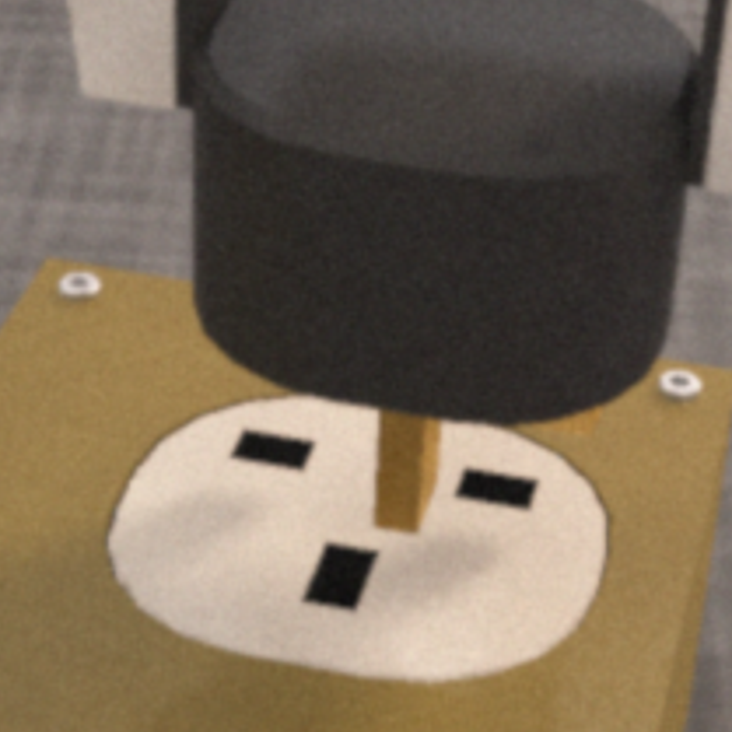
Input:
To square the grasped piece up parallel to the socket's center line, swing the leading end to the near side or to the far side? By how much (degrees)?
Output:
0 degrees
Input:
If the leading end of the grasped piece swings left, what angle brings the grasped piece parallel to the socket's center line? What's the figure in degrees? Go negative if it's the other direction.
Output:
0
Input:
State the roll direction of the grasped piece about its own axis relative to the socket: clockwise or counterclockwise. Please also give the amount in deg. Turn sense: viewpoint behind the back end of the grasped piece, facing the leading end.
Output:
0 degrees
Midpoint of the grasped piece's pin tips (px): (424, 460)
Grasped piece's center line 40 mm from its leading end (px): (449, 59)
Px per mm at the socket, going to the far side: 6.6
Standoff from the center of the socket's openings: 9.4 mm
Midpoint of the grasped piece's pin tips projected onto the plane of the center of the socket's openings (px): (419, 542)
